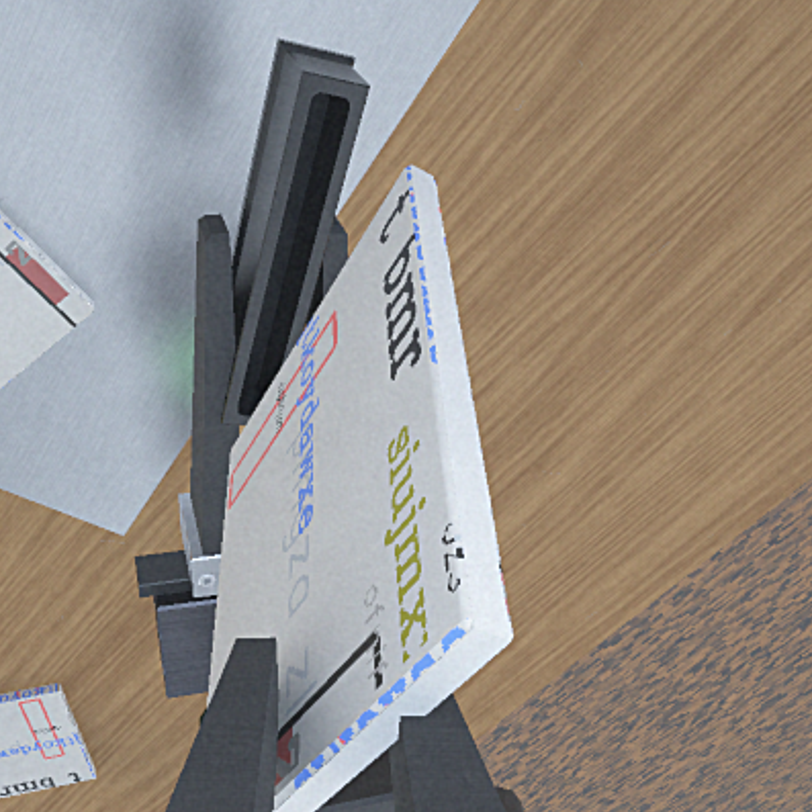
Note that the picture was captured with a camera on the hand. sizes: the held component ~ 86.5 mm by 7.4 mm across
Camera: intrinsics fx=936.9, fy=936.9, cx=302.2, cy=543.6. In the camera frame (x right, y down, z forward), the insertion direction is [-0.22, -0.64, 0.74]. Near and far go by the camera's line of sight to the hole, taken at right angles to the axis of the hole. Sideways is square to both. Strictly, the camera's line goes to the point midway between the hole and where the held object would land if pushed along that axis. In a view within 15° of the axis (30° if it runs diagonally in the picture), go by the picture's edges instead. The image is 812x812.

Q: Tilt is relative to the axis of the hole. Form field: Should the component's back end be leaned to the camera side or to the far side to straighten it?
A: The back end should be leaned 2° to the camera side.
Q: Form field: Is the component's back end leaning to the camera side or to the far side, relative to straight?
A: The back end leans 2° to the far side.
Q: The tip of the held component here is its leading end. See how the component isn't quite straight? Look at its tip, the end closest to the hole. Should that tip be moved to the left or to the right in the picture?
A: Left
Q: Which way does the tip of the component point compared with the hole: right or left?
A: Right
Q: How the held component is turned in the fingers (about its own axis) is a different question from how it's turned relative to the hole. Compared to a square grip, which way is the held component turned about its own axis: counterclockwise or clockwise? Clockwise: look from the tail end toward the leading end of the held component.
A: clockwise
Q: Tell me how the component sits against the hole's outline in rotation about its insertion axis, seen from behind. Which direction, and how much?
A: Clockwise, 12 degrees
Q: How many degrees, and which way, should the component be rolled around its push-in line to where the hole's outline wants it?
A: 12° counterclockwise.
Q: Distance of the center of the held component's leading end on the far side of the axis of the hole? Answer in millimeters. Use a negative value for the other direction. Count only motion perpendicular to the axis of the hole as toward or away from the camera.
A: -2.9
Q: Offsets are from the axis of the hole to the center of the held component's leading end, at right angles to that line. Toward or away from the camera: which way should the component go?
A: Away from the camera
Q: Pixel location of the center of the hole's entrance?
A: (288, 272)
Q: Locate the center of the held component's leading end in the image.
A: (320, 331)
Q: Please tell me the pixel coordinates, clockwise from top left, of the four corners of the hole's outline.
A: (313, 90), (352, 99), (267, 418), (235, 414)
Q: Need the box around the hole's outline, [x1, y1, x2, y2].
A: [235, 90, 352, 418]
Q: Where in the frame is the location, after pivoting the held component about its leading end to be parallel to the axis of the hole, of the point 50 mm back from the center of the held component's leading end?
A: (380, 453)
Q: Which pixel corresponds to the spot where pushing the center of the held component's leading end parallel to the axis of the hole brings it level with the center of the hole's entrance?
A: (286, 262)
